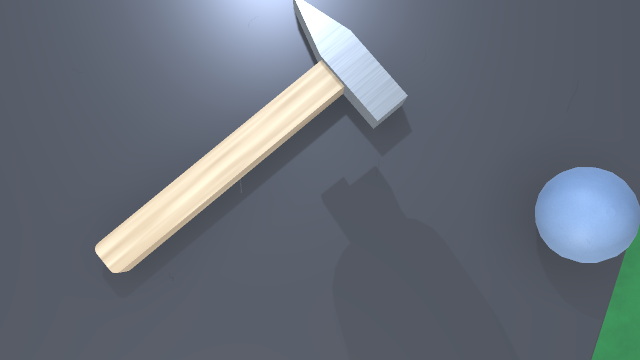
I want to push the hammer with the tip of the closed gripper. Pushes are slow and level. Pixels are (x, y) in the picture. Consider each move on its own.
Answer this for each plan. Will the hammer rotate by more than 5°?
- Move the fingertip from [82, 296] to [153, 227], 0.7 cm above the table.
No.
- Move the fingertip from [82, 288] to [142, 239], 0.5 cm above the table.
No.
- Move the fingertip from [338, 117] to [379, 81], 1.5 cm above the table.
Yes.
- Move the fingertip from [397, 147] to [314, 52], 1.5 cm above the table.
No.
